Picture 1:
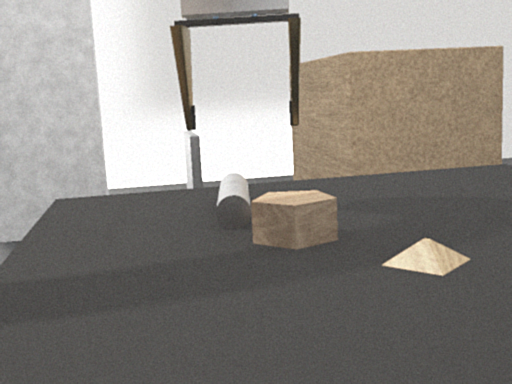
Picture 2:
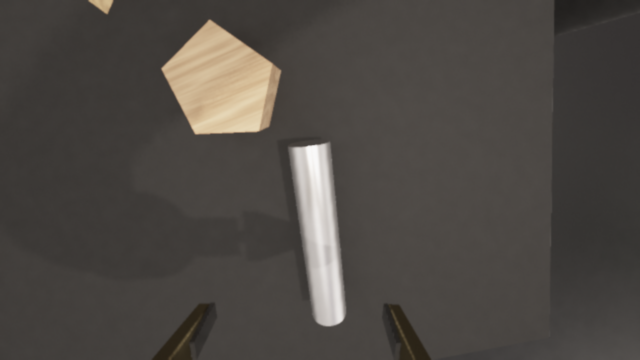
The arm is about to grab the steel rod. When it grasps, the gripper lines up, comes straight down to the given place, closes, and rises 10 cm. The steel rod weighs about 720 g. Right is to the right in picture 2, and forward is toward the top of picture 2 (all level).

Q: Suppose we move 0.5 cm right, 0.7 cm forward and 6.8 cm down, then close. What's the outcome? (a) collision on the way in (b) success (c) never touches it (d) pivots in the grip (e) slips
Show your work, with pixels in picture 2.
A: Open fingertips: [257, 232] and [368, 233]
Their height above the table: 1.0 cm
Way in: clear.
The fingers overlap it by 1.9 cm from their tips.
Width at the pads: 2.9 cm
Once gripped, the pads press on it about 5° from head-on.
Weight: about 720 g
Center of mass: [320, 236], 0.0 cm horizontally from the middle of where it's gripped
The pads can hold that.
Answer: b

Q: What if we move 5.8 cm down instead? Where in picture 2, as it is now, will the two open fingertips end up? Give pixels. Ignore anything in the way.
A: [247, 247] and [363, 248]

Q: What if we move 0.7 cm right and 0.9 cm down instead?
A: [235, 296] and [391, 297]

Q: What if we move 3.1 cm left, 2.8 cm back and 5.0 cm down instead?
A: [206, 285] and [321, 285]

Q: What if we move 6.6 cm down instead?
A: [250, 241] and [361, 242]

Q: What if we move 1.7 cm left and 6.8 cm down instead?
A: [229, 240] and [340, 240]

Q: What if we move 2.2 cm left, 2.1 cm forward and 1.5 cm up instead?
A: [146, 300] and [343, 301]

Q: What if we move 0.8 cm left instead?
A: [200, 309] and [366, 310]

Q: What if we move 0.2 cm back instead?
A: [216, 312] and [382, 313]
